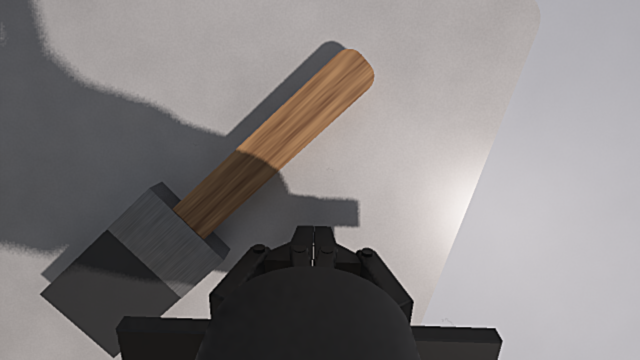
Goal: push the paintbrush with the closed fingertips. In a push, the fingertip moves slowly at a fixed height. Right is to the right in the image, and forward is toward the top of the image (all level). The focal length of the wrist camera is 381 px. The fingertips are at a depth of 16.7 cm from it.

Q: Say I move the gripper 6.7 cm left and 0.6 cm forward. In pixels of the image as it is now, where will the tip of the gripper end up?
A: (160, 226)

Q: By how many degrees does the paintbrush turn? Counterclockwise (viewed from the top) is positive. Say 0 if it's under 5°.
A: 0
